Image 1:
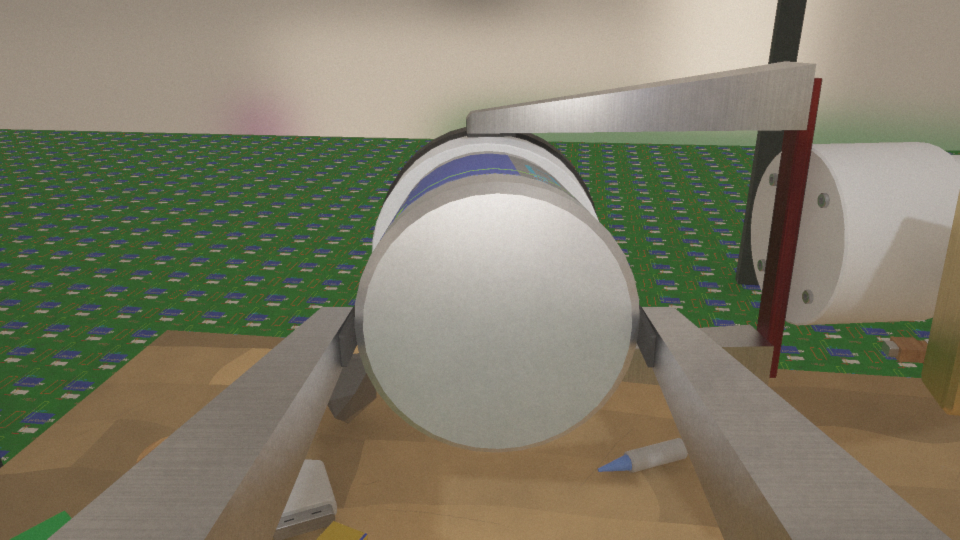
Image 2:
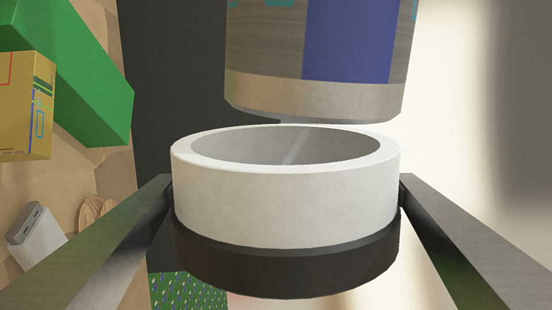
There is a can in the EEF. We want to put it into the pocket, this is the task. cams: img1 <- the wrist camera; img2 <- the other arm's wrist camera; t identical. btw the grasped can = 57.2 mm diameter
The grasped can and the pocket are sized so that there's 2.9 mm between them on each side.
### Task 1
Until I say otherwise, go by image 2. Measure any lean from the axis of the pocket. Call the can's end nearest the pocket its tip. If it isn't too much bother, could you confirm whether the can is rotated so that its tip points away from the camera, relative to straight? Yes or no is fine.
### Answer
Yes

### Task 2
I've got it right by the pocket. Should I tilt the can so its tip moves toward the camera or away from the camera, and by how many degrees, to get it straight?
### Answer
Tip toward the camera, 2.0°

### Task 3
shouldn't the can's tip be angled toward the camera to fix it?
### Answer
yes

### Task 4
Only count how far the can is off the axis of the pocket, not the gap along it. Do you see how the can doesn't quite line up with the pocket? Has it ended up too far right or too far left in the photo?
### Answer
It's ended up too far right.

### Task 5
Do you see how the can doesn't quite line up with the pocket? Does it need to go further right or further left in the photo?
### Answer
It needs to go further left.

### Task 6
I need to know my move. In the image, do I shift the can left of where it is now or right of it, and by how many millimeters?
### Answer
Left of it, 8.6 mm

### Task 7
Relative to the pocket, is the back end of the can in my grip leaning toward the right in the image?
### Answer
Yes

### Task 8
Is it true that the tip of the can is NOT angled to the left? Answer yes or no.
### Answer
no

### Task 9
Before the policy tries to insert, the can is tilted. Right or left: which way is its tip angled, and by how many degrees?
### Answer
Left, 4.8 degrees
